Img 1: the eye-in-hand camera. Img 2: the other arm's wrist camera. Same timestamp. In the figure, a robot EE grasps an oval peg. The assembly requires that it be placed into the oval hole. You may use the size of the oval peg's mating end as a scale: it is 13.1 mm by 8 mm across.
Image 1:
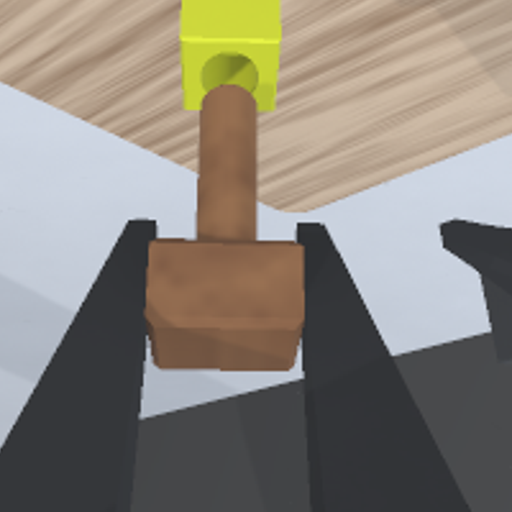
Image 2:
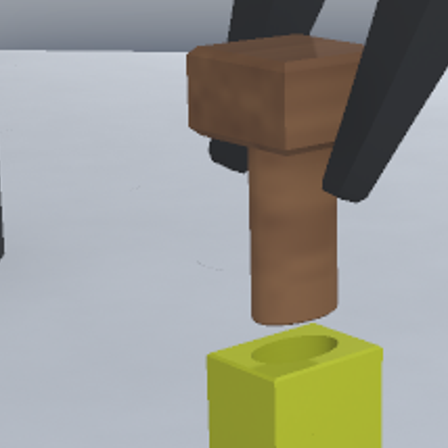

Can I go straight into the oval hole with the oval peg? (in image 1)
Yes. It's lined up and straight, so slide it straight in.

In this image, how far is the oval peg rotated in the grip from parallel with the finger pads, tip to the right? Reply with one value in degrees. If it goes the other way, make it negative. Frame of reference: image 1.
0.0
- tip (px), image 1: (229, 107)
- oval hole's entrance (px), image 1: (229, 78)
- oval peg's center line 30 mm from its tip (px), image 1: (224, 315)
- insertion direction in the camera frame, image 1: [0.01, -0.84, 0.54]
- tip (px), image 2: (295, 313)
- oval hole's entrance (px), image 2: (295, 348)
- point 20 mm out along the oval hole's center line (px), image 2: (293, 201)
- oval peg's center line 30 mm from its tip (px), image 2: (292, 83)
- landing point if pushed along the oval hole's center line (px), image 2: (295, 348)
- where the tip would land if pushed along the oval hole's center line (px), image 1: (229, 77)
